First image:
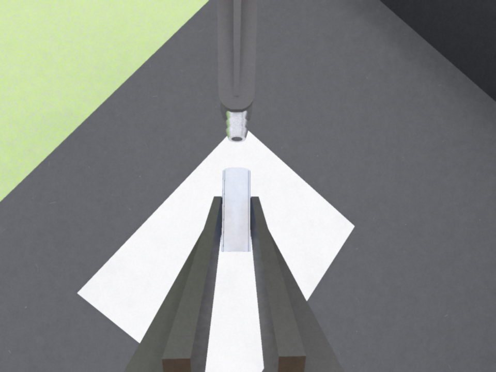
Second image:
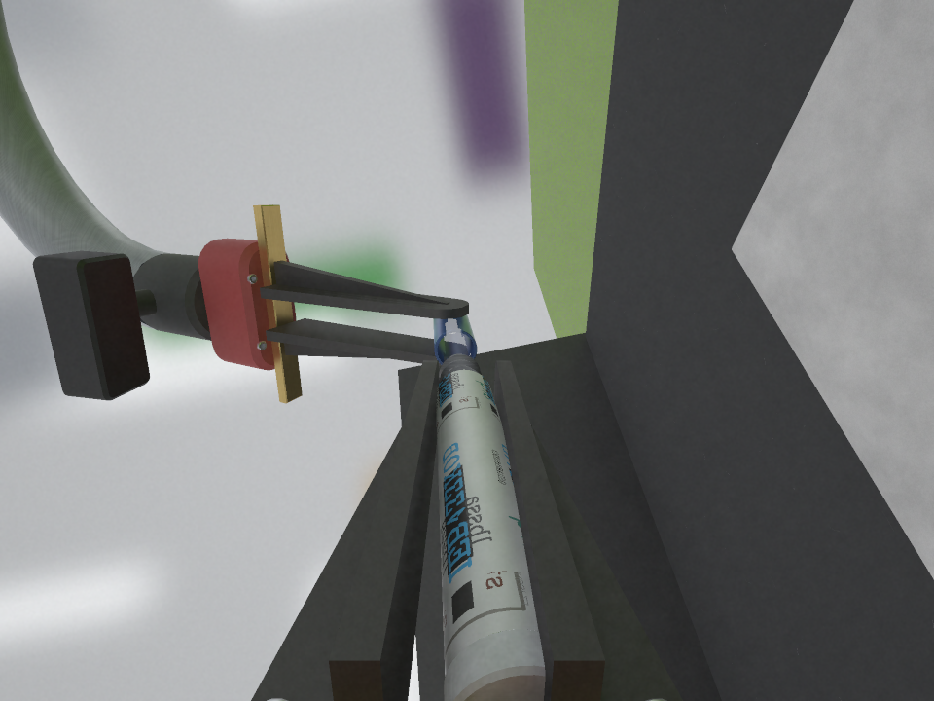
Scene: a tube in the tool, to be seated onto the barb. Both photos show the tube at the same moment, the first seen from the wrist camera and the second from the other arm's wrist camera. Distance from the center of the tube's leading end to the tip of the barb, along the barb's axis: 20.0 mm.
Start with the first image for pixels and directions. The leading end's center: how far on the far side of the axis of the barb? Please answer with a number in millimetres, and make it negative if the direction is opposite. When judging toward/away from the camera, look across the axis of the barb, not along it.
0.0
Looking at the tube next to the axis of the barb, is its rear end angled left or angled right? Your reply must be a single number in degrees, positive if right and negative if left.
0
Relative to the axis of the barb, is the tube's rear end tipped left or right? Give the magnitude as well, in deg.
0°
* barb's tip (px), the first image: x=236, y=139
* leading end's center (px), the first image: x=236, y=170
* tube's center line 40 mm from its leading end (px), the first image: x=236, y=240
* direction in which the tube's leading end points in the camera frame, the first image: [0.00, -0.97, 0.22]
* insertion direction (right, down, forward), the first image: [0.00, -0.97, 0.22]
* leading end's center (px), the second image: x=455, y=350
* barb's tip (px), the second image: x=459, y=368
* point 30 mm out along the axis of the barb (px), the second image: x=454, y=342
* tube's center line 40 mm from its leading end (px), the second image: x=451, y=322
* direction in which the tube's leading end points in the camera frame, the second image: [0.08, 0.32, -0.95]
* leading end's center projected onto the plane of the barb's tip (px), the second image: x=459, y=368
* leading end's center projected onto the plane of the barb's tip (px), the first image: x=236, y=139
